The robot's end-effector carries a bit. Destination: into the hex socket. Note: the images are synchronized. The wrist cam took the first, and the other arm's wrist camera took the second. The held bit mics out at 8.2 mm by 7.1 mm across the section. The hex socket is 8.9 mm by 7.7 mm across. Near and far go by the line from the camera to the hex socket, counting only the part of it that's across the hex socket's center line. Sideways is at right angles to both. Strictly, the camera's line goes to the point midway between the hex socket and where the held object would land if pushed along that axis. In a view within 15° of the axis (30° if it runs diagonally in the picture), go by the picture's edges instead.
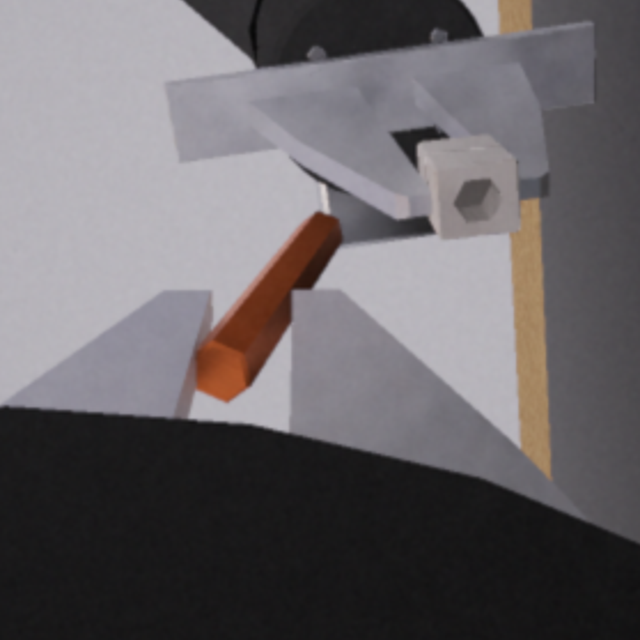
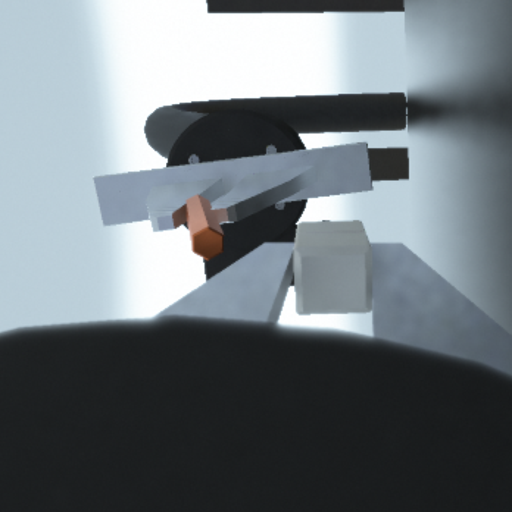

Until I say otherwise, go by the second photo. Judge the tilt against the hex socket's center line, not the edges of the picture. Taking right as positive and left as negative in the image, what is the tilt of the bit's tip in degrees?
13°

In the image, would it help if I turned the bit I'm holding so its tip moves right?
No

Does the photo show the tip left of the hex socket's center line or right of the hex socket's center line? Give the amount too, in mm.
26.7 mm left

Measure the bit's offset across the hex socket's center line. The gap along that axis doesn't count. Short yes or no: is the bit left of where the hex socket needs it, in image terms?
Yes

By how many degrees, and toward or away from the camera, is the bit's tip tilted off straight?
6 degrees, toward the camera.
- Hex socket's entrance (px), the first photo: (478, 200)
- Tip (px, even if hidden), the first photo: (322, 231)
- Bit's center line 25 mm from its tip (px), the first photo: (285, 282)
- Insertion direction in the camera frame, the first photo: [0.00, -0.32, 0.95]
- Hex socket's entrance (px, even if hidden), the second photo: (330, 249)
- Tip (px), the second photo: (208, 243)
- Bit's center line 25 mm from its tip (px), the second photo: (202, 223)
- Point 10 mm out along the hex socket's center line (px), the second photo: (329, 239)
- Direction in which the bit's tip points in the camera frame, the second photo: [0.33, 0.18, -0.93]
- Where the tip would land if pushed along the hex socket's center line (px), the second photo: (205, 247)
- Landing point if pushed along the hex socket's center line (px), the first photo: (321, 226)
